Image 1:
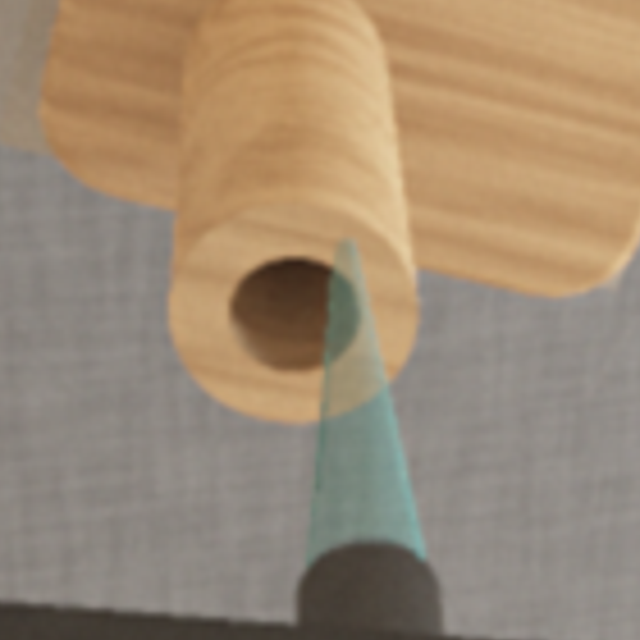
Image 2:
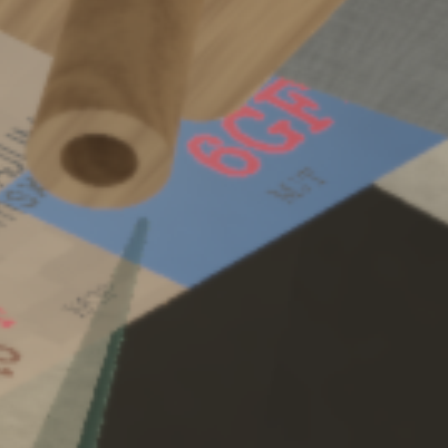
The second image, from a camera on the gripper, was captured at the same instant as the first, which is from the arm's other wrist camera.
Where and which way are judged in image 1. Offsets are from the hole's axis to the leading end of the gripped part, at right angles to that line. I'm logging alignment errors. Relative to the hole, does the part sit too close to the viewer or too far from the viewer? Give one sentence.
It sits too close to the viewer.

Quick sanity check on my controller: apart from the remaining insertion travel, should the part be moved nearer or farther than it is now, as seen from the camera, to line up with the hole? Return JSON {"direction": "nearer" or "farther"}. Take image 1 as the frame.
{"direction": "farther"}

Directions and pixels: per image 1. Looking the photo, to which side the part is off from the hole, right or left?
Right

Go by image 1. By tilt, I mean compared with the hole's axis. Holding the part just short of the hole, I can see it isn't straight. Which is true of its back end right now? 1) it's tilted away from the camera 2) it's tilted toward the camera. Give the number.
1
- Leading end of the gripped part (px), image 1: (345, 247)
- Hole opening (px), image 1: (294, 315)
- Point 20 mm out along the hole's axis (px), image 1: (300, 482)
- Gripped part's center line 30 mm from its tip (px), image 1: (366, 569)
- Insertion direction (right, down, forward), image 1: [-0.17, -0.48, 0.86]
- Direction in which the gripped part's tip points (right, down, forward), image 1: [-0.16, -0.57, 0.80]
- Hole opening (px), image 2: (99, 160)
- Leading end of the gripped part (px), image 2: (144, 221)
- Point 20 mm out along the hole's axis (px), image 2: (57, 329)
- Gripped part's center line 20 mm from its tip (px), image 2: (84, 391)
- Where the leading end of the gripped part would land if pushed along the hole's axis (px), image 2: (149, 193)
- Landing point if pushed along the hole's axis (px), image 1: (343, 221)

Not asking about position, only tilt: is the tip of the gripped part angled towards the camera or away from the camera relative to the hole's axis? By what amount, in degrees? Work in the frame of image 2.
Away, 1°

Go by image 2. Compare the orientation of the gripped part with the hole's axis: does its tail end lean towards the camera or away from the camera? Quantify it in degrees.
Towards, 1°

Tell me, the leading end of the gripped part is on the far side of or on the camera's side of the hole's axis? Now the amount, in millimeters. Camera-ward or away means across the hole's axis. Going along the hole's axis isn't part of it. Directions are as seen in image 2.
Far side, 3.7 mm
